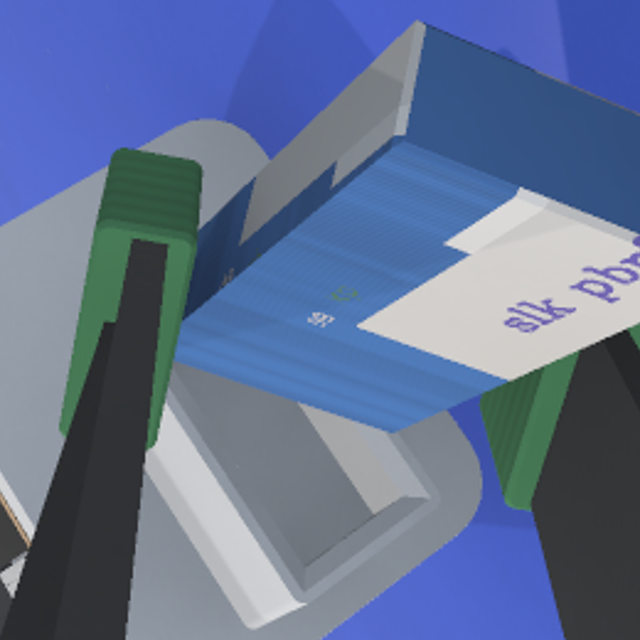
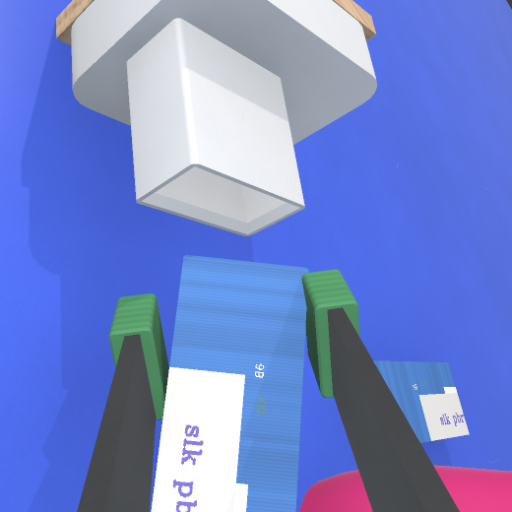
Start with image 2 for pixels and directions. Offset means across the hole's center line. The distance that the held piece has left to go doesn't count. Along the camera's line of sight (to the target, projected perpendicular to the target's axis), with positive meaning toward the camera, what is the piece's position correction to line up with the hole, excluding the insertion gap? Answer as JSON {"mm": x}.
{"mm": 3.3}

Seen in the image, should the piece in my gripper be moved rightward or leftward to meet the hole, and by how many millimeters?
Leftward, 2.6 mm

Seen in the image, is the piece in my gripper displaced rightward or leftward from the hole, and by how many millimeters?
Rightward, 2.6 mm

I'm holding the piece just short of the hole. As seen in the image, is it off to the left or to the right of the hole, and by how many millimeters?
To the right, 2.6 mm

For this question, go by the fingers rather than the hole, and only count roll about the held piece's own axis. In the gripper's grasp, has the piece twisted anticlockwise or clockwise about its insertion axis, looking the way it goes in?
Clockwise

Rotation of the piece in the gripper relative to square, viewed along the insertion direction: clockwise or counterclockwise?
Clockwise

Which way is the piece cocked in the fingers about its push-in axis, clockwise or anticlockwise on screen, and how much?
clockwise, 5°

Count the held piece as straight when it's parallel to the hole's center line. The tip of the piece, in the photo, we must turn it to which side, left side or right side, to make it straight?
left

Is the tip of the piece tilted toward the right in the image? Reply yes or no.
yes

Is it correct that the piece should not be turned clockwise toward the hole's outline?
No

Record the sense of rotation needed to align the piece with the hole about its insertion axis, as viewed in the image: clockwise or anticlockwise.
clockwise

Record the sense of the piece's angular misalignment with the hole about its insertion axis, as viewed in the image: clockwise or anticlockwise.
anticlockwise

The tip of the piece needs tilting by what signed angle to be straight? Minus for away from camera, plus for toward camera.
-2°

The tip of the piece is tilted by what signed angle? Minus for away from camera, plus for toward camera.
+2°

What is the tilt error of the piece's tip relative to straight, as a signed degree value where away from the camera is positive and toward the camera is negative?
-2°
